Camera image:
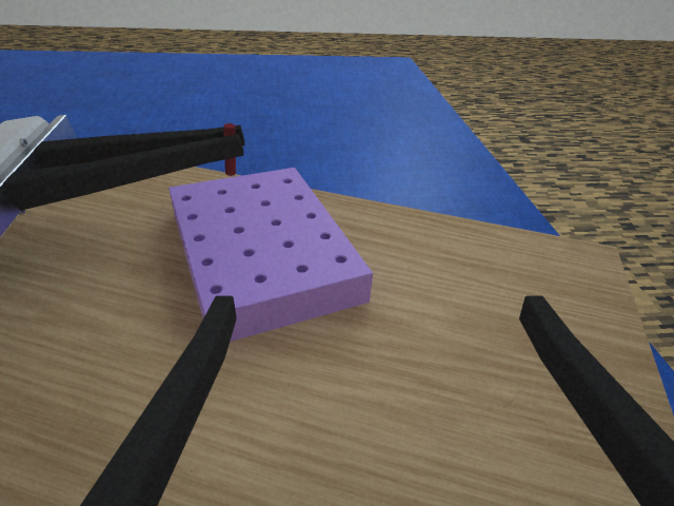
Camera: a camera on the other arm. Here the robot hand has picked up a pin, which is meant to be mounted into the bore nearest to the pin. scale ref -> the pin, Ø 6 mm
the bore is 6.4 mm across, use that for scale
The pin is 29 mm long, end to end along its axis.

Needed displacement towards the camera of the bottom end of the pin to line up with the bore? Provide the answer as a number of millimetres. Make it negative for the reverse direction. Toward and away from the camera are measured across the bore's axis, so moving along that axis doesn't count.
3
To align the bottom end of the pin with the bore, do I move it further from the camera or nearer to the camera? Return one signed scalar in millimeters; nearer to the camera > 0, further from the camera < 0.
3
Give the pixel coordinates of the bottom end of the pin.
[230, 173]
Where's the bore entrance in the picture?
[238, 229]
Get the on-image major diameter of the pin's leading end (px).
11 px
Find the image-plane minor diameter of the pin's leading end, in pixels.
5 px
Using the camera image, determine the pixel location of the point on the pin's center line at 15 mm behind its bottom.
[230, 149]
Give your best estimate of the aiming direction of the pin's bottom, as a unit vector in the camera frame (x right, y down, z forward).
[-0.13, 0.76, 0.64]
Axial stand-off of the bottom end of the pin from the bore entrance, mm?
38 mm
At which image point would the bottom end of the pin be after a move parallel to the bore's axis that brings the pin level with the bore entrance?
[236, 227]
